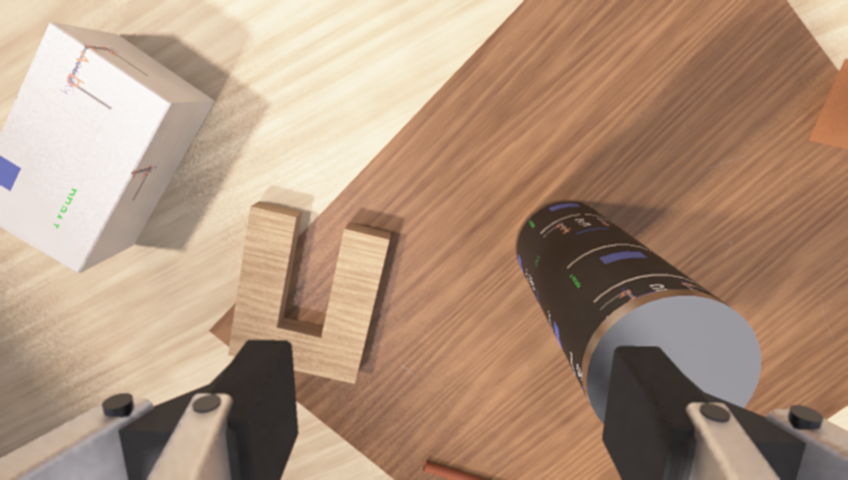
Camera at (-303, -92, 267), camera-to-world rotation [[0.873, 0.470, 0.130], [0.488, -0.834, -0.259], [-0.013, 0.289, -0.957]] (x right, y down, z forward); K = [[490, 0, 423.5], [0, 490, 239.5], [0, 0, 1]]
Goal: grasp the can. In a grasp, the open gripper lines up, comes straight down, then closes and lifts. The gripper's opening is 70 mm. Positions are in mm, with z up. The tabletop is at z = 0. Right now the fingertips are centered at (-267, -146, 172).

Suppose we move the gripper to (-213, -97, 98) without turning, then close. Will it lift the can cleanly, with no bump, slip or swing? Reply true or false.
false
